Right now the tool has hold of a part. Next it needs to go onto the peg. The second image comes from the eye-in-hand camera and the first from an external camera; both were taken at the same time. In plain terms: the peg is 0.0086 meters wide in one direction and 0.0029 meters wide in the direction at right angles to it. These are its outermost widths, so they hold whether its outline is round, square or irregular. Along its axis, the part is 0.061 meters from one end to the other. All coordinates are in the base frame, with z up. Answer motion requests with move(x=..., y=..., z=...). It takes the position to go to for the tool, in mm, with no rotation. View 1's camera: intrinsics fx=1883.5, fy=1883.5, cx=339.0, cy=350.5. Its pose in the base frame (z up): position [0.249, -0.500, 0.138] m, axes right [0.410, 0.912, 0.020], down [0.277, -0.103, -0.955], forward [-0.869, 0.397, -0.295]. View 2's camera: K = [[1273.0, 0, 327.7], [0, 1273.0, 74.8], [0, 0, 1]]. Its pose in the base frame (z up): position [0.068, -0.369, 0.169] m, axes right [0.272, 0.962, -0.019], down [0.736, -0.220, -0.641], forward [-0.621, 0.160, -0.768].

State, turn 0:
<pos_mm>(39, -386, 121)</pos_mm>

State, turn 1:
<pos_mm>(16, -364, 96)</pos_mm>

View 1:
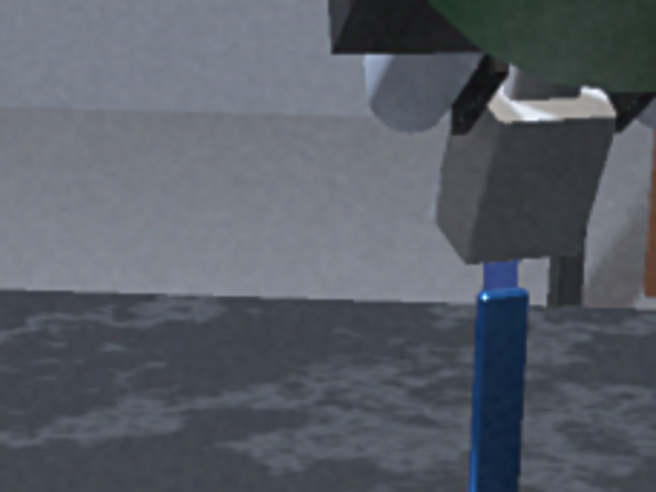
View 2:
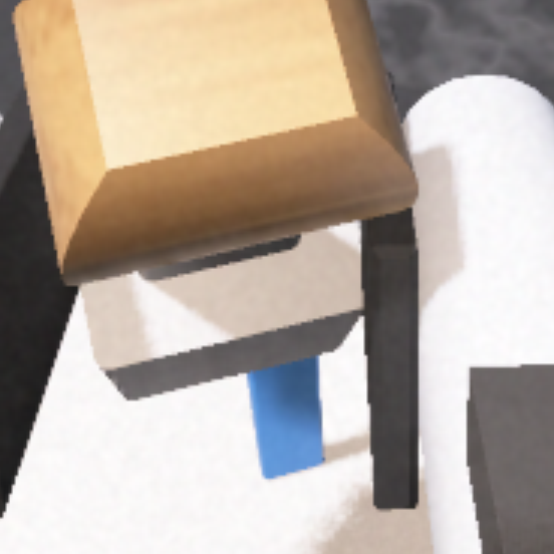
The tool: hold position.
move(x=16, y=-364, z=96)
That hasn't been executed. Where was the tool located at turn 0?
(39, -386, 121)
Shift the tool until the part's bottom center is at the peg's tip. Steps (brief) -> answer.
Now at (16, -364, 96)
Move by (-12, 7, -12)
x: 16 - 12 = 4
y: -364 + 7 = -357
z: 96 - 12 = 84
Answer: move(x=4, y=-357, z=84)
